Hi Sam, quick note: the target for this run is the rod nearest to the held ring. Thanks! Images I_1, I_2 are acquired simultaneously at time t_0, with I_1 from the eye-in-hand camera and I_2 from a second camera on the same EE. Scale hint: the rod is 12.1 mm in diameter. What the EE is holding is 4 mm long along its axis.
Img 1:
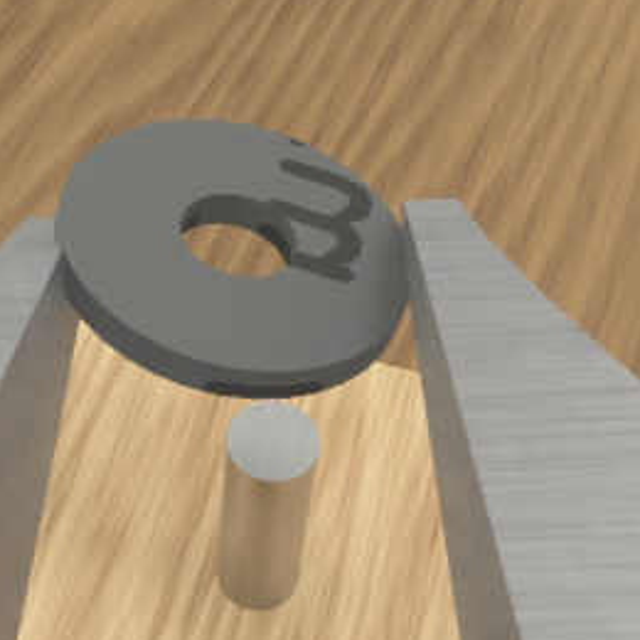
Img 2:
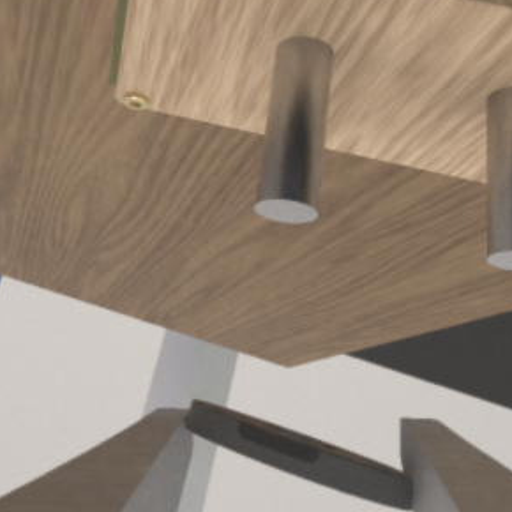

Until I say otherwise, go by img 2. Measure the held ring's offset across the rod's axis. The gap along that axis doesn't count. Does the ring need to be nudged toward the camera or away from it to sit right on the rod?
Away from it
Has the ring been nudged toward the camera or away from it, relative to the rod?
Toward it
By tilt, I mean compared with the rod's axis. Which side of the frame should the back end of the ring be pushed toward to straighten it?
Right
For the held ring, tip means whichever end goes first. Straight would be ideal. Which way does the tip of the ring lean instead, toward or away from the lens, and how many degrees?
Toward the lens, 7°
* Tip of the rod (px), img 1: [273, 440]
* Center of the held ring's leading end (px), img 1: [230, 264]
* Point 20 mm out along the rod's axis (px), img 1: [283, 348]
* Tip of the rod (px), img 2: [286, 211]
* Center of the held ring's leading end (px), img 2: [302, 437]
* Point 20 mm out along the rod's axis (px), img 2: [273, 316]
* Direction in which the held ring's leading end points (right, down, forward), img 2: [0.31, -0.90, 0.29]
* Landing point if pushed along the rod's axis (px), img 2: [324, 209]
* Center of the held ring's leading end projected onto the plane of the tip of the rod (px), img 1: [217, 463]
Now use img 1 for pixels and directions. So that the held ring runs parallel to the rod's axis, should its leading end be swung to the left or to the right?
Right
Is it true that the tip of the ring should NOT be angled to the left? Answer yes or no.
yes
